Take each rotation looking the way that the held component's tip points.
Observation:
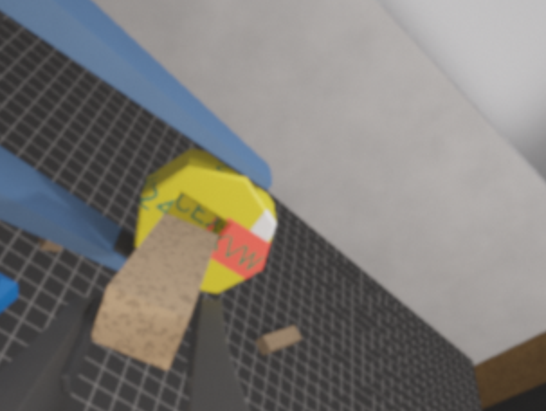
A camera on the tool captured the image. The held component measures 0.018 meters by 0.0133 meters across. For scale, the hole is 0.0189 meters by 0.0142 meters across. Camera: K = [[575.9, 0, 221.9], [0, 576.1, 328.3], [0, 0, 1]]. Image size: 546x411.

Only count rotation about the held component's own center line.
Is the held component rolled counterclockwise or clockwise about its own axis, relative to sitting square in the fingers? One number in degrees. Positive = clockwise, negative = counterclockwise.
21
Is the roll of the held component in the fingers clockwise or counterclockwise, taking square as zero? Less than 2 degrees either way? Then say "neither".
Clockwise
